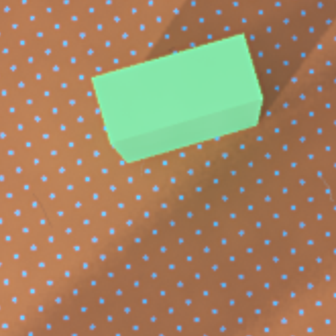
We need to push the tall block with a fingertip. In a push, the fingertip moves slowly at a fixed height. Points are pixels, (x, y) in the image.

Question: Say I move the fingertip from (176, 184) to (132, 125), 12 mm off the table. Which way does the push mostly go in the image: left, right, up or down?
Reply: up

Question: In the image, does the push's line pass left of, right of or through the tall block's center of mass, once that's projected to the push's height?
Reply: Left of it

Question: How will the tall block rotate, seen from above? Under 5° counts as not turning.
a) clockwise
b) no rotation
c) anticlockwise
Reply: a
